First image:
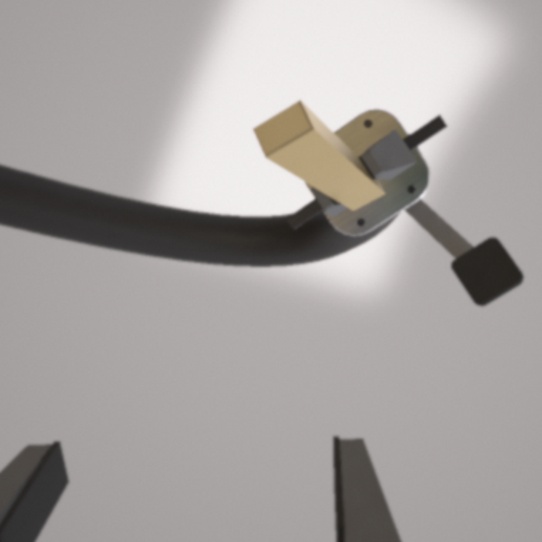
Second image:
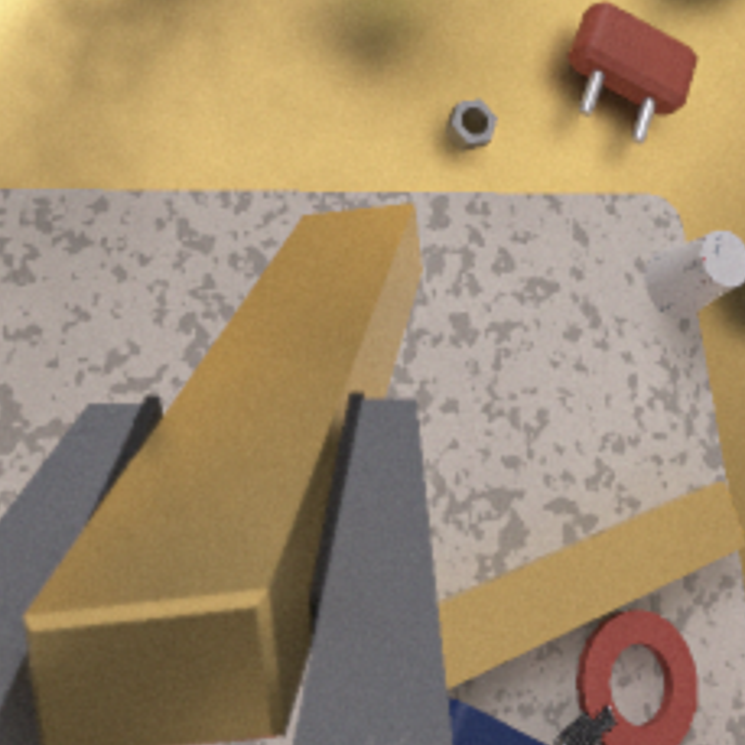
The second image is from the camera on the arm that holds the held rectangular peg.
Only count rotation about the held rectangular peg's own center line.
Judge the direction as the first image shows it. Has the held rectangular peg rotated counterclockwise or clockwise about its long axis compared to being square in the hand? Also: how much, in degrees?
clockwise, 5°
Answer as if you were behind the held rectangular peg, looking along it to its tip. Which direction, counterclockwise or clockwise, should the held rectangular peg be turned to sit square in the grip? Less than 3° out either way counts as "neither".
clockwise
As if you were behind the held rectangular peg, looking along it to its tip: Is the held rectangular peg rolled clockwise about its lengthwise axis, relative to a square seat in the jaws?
no
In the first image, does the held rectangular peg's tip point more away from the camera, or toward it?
toward
